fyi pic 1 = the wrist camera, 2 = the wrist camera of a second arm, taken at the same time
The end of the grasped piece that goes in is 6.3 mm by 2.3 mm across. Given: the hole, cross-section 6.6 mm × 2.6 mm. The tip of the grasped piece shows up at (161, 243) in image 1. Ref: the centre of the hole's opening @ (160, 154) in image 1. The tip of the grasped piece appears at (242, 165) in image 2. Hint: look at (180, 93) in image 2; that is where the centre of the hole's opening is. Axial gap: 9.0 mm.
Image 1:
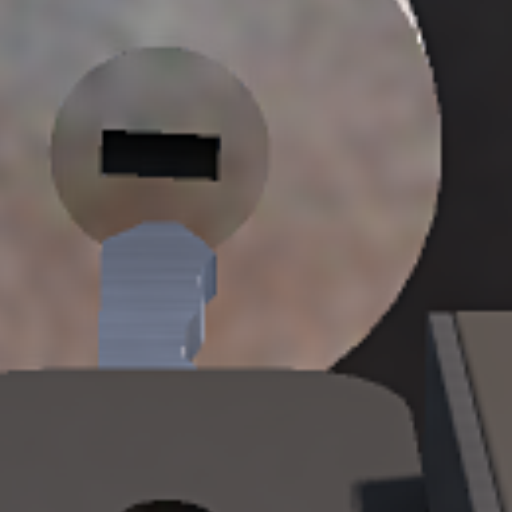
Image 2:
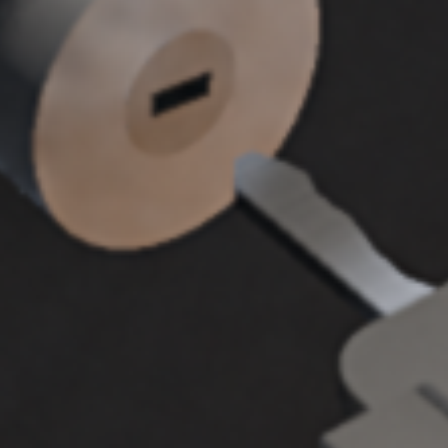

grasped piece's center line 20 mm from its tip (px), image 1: (163, 375)
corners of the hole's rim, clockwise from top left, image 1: (102, 129), (220, 135), (217, 180), (99, 173)
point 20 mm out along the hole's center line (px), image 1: (159, 253)
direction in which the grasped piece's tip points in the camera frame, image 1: [-0.01, -0.38, 0.92]
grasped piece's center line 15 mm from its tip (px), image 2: (352, 256)
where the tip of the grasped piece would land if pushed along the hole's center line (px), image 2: (182, 117)
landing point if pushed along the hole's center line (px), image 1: (161, 199)
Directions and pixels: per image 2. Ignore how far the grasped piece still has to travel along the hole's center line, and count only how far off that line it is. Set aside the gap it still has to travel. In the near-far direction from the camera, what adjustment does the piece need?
Move it nearer the camera.
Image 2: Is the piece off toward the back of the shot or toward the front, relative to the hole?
Toward the back
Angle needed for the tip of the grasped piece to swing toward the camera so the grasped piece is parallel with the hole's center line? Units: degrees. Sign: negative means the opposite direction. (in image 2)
-2
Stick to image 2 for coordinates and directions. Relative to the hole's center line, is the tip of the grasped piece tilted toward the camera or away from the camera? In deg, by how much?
2 deg toward
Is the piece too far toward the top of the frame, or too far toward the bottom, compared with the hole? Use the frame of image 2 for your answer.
Too far toward the bottom
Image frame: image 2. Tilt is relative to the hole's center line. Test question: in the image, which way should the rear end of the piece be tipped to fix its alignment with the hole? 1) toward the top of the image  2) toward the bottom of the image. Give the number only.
1
